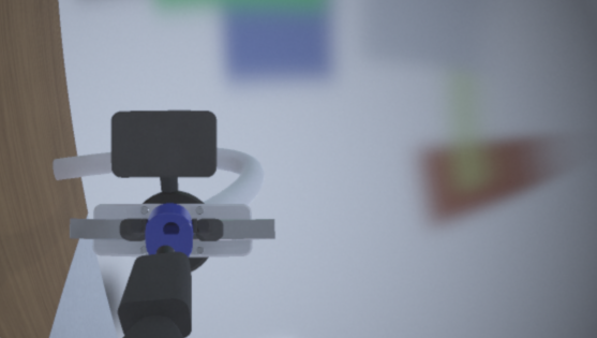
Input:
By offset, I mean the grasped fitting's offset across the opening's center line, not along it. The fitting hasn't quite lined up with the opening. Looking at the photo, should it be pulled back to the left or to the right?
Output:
It should be pulled back to the right.
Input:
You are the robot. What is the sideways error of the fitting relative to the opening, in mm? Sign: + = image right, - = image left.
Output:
-1.2 mm
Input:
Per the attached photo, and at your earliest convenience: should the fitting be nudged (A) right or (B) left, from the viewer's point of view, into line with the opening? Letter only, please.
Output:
A
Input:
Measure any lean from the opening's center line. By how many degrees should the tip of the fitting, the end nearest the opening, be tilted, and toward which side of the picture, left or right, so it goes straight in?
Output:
2° to the left
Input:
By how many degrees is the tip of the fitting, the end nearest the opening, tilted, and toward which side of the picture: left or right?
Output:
2° to the right
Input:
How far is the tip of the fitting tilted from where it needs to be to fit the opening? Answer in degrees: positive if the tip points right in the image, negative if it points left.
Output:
+2°
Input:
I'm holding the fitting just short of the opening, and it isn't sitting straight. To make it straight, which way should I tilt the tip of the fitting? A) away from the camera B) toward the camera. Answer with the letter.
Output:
A
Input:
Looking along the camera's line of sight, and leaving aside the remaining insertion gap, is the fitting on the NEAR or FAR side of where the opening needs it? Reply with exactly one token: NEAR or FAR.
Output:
NEAR
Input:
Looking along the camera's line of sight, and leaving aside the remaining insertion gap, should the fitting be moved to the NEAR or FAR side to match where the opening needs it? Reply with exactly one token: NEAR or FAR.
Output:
FAR
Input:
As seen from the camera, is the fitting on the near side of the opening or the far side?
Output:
near
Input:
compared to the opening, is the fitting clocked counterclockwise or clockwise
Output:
counterclockwise
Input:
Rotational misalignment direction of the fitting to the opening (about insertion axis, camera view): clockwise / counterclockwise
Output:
counterclockwise
